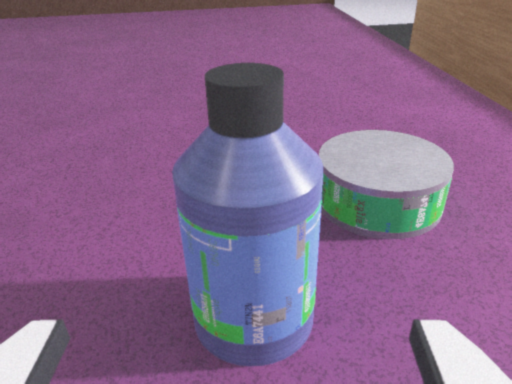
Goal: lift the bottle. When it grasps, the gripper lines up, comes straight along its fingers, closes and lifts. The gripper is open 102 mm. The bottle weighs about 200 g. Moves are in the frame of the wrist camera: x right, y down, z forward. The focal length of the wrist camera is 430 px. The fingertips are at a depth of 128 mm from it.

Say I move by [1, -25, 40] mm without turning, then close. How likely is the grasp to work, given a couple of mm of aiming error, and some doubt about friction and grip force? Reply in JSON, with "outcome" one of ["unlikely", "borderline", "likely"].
{"outcome": "borderline"}
